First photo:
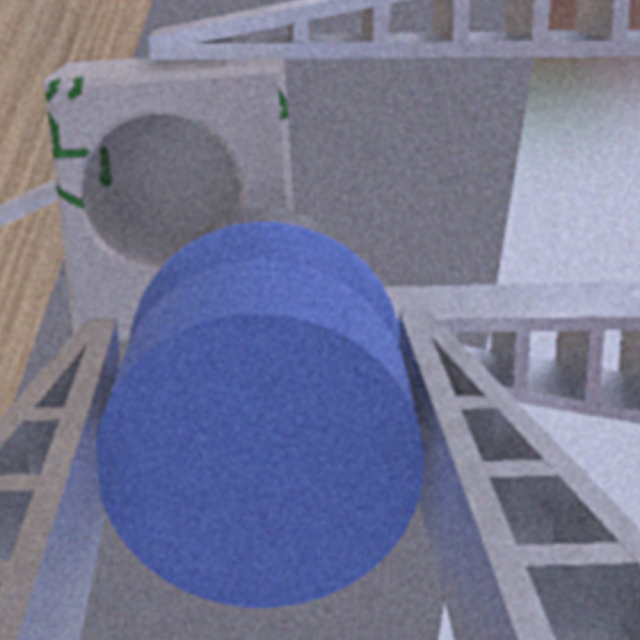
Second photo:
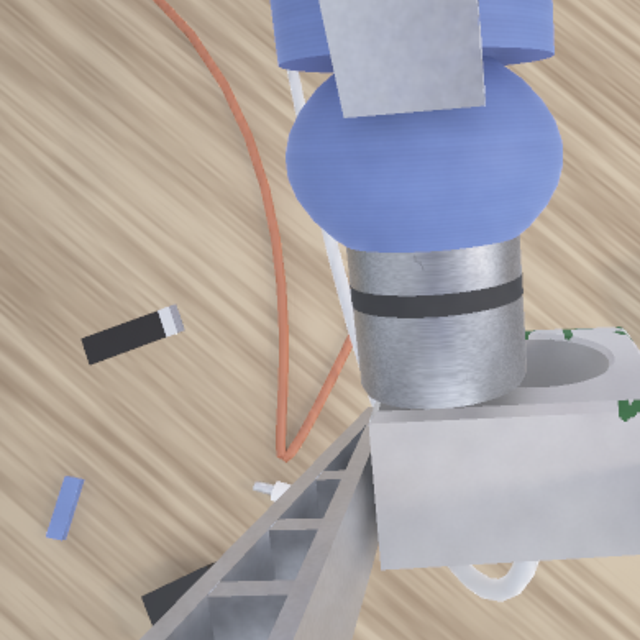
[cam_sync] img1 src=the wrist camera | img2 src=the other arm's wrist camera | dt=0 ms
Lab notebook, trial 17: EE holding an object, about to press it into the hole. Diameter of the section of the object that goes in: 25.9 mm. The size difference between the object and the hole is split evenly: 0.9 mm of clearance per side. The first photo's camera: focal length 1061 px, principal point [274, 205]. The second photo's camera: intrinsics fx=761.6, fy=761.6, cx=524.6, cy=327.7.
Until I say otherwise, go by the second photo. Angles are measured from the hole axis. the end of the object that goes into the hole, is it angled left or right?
right
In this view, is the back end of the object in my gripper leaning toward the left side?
Yes
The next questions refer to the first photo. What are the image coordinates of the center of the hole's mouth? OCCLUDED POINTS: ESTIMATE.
[160, 193]
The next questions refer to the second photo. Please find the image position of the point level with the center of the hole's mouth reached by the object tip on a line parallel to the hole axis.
[446, 399]
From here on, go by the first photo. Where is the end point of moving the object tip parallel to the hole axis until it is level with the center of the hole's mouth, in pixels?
[269, 270]
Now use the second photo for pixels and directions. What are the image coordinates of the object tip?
[445, 380]
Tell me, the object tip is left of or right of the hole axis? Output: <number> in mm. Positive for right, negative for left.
-15
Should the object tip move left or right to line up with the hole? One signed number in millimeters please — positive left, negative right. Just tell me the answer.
-15
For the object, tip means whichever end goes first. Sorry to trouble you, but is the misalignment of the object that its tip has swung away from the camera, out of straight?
No
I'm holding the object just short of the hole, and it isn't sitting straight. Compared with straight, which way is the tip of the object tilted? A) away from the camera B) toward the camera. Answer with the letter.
B
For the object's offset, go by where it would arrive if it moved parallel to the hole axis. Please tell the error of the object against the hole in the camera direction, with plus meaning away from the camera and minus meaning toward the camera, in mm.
-18 mm
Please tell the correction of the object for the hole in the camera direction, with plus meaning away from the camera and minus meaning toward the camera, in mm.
+18 mm
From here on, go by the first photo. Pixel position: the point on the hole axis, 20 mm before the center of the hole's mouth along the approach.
[150, 223]
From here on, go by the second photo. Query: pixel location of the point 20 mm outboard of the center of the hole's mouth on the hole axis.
[531, 249]
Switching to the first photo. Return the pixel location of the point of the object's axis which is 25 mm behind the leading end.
[266, 330]
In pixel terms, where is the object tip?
[269, 275]
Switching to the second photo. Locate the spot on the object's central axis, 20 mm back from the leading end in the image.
[435, 255]
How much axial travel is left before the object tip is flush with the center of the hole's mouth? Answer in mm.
3 mm
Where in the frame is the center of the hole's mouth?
[533, 357]
